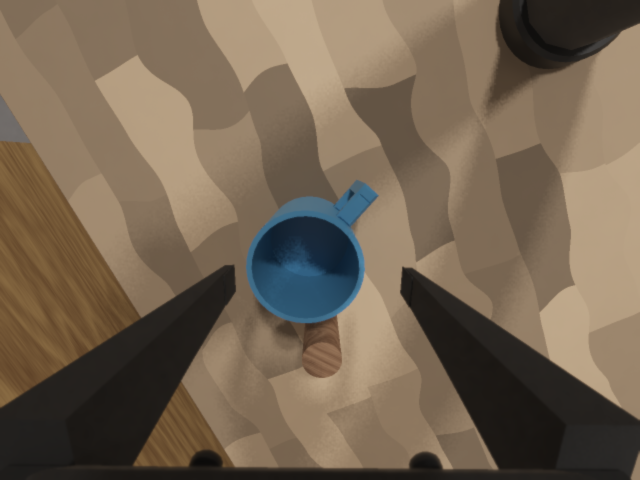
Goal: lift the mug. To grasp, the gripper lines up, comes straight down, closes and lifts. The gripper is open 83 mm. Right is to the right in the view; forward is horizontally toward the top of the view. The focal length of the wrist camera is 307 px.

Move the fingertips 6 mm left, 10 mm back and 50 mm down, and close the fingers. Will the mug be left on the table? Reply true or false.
false

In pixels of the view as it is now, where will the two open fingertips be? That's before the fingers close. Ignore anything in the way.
(246, 264) and (371, 266)

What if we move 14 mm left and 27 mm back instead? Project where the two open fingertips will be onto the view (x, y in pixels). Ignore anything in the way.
(211, 327) and (370, 329)

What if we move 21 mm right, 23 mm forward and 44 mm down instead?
(285, 218) and (419, 219)
